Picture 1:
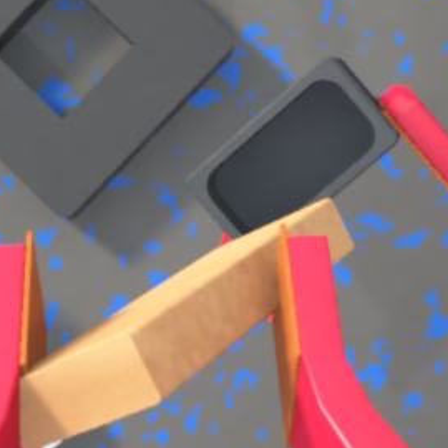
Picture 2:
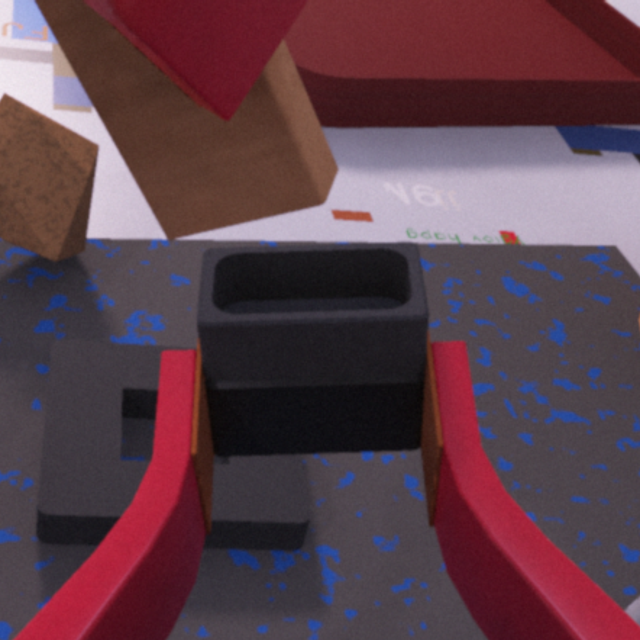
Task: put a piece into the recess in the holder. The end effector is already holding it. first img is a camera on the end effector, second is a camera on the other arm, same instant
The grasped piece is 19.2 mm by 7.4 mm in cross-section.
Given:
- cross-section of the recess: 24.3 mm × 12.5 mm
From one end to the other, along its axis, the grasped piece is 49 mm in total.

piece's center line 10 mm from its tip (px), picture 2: (211, 122)

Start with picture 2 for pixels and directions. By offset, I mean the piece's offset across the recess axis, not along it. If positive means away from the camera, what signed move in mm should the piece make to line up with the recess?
+8.2 mm
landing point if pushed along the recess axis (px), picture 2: (260, 324)
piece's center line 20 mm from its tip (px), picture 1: (211, 299)

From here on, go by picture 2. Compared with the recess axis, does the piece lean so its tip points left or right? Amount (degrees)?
right, 20°

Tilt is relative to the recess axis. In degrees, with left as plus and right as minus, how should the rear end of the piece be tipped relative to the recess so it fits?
-20°
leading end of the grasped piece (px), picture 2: (251, 204)
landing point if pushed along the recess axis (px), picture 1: (294, 233)
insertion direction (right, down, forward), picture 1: [0.19, -0.18, 0.97]

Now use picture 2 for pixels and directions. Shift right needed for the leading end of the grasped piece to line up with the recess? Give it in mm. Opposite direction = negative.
6.4

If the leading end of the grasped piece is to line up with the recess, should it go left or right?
right
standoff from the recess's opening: 16.5 mm
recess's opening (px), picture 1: (289, 161)

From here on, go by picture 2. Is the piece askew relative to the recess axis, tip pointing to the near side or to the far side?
near side

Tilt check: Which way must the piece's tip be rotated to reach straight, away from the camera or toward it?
The tip must be rotated 5° away from the camera.

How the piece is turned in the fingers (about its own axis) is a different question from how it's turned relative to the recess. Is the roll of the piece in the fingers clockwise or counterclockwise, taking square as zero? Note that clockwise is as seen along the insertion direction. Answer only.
counterclockwise
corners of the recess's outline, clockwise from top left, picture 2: (215, 253), (405, 247), (414, 308), (210, 315)
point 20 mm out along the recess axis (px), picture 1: (273, 171)
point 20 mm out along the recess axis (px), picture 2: (306, 133)

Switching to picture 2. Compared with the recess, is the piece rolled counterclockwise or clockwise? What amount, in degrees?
clockwise, 14°

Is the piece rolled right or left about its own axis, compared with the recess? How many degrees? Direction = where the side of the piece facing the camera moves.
left, 14°
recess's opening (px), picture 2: (311, 280)
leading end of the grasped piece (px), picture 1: (282, 249)
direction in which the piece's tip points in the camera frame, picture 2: [0.37, 0.72, 0.58]

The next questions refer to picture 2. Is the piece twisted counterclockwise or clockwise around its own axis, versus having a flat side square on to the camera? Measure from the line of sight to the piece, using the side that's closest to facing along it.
clockwise
